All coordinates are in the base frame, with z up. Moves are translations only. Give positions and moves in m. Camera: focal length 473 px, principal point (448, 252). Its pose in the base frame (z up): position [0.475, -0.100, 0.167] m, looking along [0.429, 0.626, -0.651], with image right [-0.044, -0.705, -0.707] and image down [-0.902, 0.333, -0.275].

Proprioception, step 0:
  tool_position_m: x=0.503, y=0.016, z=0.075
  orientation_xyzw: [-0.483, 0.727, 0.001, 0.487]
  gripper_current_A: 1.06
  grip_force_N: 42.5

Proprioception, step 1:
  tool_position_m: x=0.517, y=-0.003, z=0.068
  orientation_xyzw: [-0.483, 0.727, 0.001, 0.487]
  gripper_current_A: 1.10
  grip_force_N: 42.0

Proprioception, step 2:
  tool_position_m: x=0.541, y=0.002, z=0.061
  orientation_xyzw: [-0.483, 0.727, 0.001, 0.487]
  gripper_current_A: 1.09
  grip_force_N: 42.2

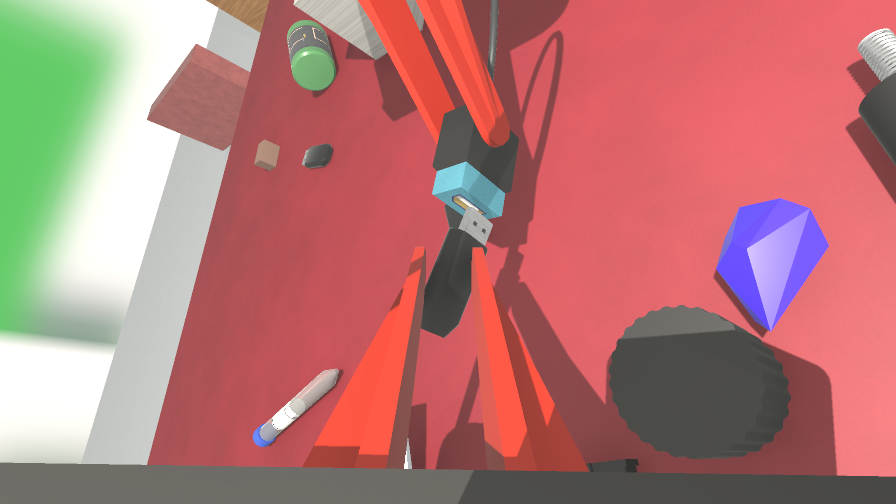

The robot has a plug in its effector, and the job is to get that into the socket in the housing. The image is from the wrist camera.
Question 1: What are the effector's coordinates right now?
x=0.541, y=0.002, z=0.061
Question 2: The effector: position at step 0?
x=0.503, y=0.016, z=0.075
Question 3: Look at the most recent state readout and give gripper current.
1.09 A
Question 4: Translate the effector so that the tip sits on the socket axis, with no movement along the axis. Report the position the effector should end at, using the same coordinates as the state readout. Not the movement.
x=0.542, y=0.010, z=0.060
